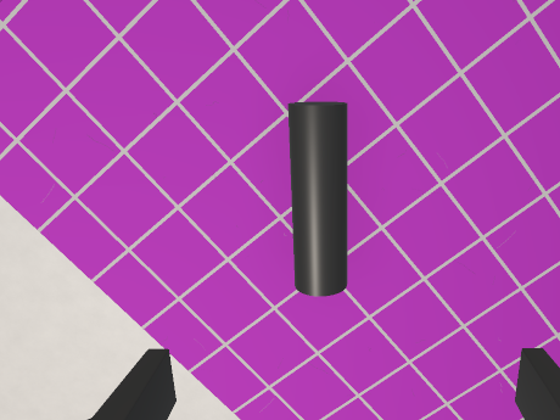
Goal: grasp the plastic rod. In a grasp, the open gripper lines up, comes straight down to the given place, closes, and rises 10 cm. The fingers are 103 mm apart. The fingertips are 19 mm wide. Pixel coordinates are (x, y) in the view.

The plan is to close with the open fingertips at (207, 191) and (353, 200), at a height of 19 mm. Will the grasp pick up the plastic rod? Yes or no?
Yes
